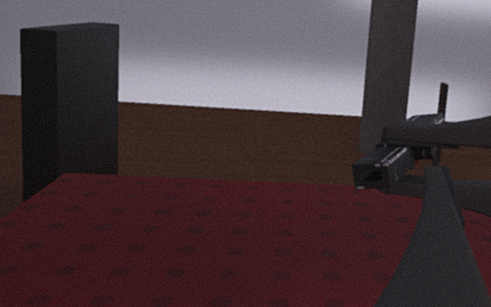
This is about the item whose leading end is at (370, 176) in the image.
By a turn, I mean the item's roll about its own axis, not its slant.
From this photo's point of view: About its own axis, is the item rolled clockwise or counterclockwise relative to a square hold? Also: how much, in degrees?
14° counterclockwise
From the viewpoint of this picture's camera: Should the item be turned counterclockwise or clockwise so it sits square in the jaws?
clockwise
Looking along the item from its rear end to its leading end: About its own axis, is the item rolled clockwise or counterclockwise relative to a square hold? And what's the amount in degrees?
14° clockwise
